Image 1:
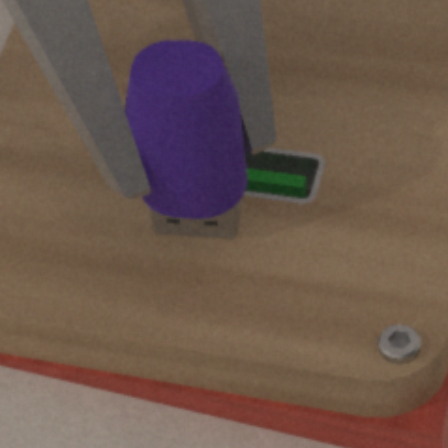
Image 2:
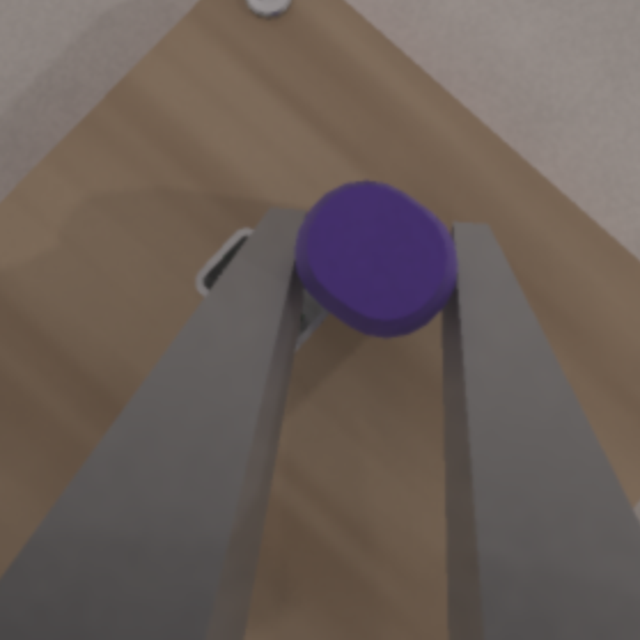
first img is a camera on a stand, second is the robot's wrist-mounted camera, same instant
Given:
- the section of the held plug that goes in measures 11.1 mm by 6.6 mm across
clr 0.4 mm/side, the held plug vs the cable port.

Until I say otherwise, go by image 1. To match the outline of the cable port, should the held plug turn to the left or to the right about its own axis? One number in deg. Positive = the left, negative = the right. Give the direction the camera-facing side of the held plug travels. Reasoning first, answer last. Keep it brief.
Across its leading end, its midline runs from [157, 215] to [240, 220]
Matched to the cable port, that would run from [157, 212] to [239, 224]
So it's rolled about 6° to the right
Answer: 6
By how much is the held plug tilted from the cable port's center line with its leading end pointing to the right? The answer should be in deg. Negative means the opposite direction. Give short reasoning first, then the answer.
Leading end at [198, 217]
20 mm back along its center line: [183, 113]
If it were straight, that would be at [183, 113]
The difference has a component of 0.0 px to the right
At about 8.19 px/mm, that's 0.0 / 8.19 = 0.0 mm
Its tail end leans asin(0.0 / 20) = 0° that way
Answer: 0
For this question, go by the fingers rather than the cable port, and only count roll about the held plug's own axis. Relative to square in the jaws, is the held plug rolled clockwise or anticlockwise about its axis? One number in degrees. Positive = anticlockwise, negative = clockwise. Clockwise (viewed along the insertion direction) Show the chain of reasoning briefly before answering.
Across its leading end, its midline runs from [157, 215] to [240, 220]
Square in the fingers, that would run from [159, 232] to [237, 203]
So it's rolled about 32° clockwise
Answer: -32
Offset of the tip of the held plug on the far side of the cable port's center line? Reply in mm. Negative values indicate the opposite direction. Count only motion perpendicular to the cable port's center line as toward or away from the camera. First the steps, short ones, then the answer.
Leading end at [198, 217], cable port at [271, 173]
Gap along the axis ≈ 0.2 mm
Pushed straight in, it lands at [198, 218]
Its miss has a component of 36.2 px nearer to the camera
Scale that way ≈ 5.72 px/mm
Offset = 36.2 / 5.72 = 6.3 mm
Answer: -6.3
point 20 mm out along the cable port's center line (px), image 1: [261, 67]
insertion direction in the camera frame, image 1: [0.12, 0.62, 0.77]
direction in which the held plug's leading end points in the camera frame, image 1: [0.12, 0.62, 0.77]
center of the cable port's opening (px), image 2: [263, 293]
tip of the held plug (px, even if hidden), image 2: [375, 275]
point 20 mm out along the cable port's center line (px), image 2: [236, 282]
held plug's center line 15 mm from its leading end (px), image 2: [376, 264]
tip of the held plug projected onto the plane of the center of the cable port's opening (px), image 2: [375, 275]
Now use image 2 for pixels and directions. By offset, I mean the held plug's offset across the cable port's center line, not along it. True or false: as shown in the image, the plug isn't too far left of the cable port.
True
